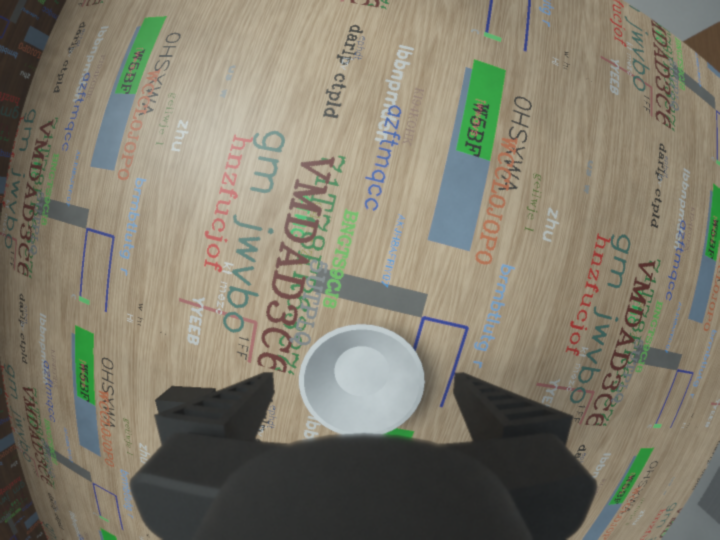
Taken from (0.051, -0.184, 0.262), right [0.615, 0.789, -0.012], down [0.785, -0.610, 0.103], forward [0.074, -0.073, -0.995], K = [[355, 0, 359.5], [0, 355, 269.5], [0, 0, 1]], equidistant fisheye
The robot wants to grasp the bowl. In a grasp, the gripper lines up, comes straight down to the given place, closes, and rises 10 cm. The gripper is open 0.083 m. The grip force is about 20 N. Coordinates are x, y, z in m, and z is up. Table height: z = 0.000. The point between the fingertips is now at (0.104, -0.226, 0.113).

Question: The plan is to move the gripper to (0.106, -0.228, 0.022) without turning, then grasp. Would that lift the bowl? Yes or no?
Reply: No
